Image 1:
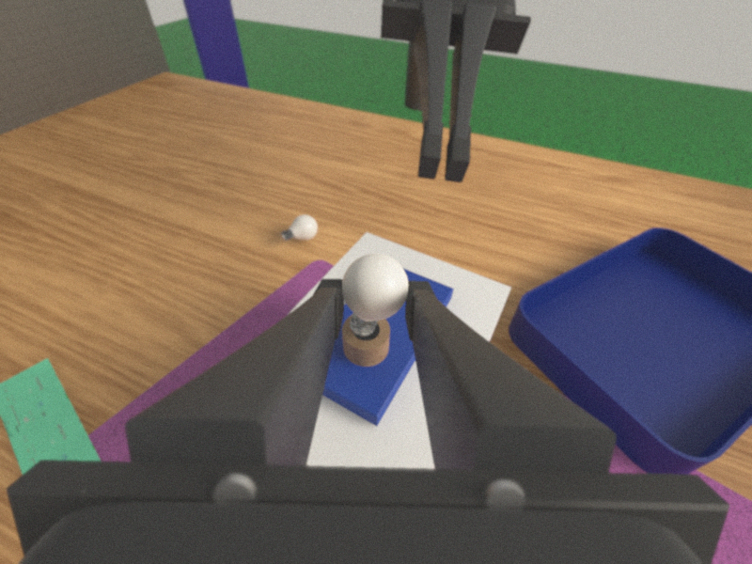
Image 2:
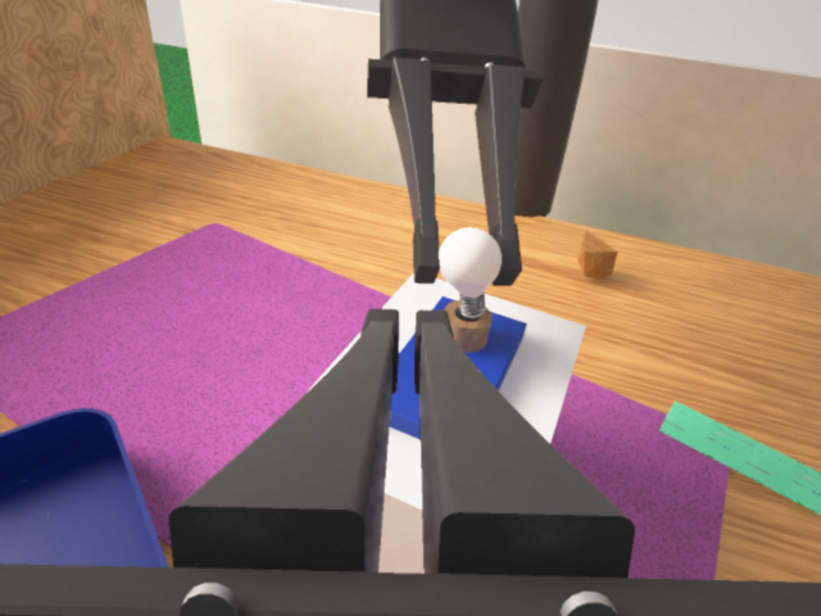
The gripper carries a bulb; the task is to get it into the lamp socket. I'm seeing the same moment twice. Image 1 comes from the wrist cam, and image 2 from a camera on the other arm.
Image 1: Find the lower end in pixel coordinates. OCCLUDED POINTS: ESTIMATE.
(362, 326)
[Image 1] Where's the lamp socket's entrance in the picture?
(366, 329)
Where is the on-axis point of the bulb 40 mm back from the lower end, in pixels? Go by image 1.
(381, 266)
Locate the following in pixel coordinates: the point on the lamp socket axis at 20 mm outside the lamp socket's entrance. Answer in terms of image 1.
(366, 301)
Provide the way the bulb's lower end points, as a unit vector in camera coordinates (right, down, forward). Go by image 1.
[-0.22, 0.67, 0.71]
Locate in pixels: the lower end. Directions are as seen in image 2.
(472, 310)
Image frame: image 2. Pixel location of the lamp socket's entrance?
(468, 313)
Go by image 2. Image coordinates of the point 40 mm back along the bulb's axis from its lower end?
(468, 235)
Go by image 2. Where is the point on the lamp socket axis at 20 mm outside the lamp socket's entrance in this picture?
(474, 278)
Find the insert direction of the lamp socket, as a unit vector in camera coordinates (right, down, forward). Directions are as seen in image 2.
[-0.08, 0.81, 0.59]
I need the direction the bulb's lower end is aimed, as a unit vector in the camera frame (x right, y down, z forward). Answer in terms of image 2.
[0.12, 0.80, 0.59]
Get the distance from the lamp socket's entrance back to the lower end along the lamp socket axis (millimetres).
2 mm
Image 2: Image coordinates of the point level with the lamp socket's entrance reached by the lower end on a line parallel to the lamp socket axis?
(472, 314)
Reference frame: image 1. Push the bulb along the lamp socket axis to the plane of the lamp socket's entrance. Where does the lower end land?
(362, 328)
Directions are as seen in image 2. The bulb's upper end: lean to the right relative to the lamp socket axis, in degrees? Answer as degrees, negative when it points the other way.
-11.3
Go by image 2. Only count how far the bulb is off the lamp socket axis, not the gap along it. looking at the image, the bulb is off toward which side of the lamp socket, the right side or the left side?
the right side
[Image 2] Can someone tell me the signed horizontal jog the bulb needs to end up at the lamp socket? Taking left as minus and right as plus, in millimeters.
-2 mm
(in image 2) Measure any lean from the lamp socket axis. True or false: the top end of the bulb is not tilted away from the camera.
True
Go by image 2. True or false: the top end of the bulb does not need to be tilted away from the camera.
False
